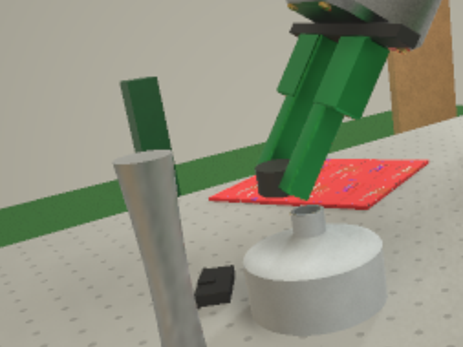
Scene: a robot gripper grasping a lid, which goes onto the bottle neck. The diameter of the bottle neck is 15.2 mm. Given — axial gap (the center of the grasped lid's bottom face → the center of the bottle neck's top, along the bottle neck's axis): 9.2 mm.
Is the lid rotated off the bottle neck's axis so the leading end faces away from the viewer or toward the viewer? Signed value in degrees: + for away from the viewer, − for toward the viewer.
3
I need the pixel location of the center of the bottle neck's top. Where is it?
(306, 209)
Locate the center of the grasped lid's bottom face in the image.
(281, 190)
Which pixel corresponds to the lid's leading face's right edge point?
(303, 187)
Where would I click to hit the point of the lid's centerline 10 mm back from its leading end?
(278, 169)
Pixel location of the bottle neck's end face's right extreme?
(323, 207)
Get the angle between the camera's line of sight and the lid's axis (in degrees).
72°
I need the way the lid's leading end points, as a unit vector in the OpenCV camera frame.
[0.09, 0.94, 0.32]
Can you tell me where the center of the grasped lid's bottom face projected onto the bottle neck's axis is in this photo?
(304, 190)
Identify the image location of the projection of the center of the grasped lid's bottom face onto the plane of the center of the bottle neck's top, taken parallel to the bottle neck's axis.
(284, 209)
